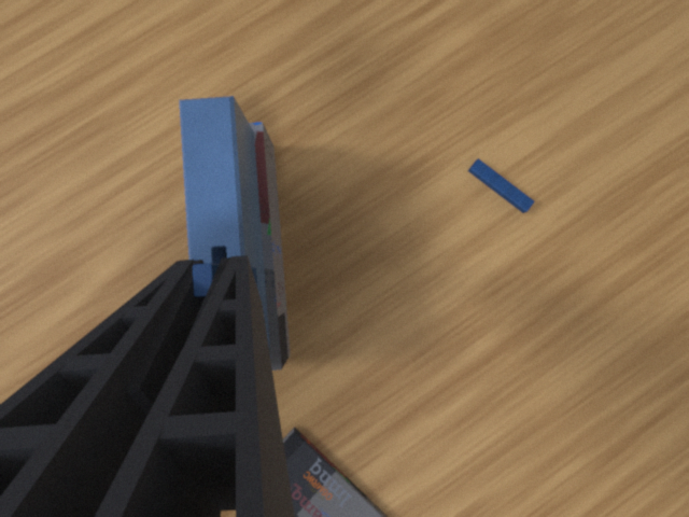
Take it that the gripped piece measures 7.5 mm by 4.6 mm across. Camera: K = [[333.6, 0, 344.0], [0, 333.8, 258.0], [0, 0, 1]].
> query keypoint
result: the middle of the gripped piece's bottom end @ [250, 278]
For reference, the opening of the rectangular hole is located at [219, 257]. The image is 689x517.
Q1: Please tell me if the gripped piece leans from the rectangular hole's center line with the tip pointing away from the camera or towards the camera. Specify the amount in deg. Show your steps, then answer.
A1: If it were straight, the gripped piece would be seen about 14° from end-on
It's seen about 16° from end-on
Its tail end leans 16 - 14 = 2° away from the camera, so its tip points towards the camera
Final answer: Towards, 2°
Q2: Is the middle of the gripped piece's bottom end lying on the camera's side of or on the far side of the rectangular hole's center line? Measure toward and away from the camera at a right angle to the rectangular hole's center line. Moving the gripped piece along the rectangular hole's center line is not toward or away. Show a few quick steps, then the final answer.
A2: Tip at [250, 278], rectangular hole at [219, 257]
Gap along the axis ≈ 1.9 mm
Pushed straight in, it lands at [252, 278]
Its miss has a component of 34.9 px towards the camera
Scale that way ≈ 2.86 px/mm
Offset = 34.9 / 2.86 = 12.2 mm
Final answer: Camera's side
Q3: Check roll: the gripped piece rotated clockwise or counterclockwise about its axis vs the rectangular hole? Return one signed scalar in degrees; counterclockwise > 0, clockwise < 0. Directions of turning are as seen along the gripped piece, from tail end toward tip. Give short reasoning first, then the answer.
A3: Across its tip, its midline runs from [250, 267] to [251, 289]
Matched to the rectangular hole, that would run from [249, 267] to [251, 289]
So it's rolled about 1° clockwise
Final answer: -1
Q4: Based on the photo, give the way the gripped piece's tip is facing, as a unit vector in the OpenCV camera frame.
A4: [0.01, 0.05, 1.00]
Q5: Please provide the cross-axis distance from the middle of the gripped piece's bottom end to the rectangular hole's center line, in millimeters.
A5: 13.7 mm
